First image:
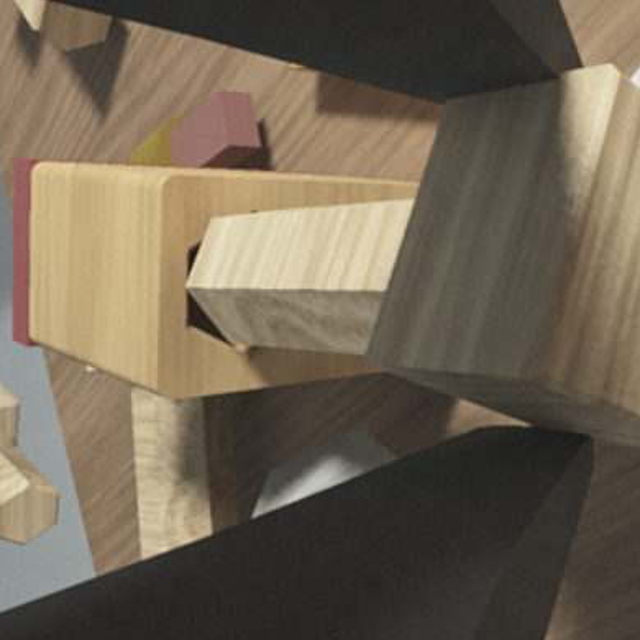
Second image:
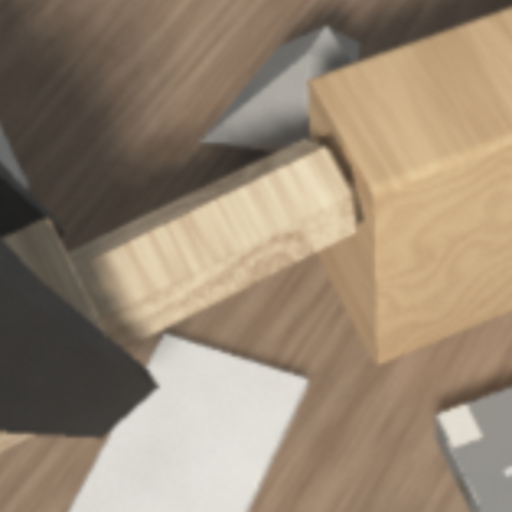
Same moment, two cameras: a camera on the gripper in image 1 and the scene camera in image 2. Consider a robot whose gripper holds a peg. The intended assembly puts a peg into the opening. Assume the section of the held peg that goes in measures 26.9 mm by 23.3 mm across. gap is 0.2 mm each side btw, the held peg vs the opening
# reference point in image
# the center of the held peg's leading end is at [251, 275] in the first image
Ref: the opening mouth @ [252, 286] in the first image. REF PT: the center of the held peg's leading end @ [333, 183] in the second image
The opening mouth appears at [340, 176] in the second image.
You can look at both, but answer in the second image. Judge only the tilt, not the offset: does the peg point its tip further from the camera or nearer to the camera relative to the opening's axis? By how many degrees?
further, 4°
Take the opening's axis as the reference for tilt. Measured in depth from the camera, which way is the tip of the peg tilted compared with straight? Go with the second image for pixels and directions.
Away from the camera
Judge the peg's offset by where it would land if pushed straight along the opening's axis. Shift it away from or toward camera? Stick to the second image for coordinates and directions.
Away
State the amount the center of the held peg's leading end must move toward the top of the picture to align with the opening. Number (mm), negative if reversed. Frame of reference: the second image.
1
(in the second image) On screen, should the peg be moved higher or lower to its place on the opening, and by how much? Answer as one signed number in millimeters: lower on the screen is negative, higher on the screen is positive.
+1 mm
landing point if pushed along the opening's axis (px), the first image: [243, 273]
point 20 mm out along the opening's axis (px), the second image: [267, 204]
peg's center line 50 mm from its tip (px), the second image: [154, 271]
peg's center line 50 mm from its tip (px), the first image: [416, 275]
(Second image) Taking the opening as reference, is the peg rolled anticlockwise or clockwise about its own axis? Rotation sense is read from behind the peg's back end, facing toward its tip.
clockwise
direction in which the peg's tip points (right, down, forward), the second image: [0.84, -0.35, 0.41]
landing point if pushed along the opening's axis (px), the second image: [344, 179]
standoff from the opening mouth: 3 mm
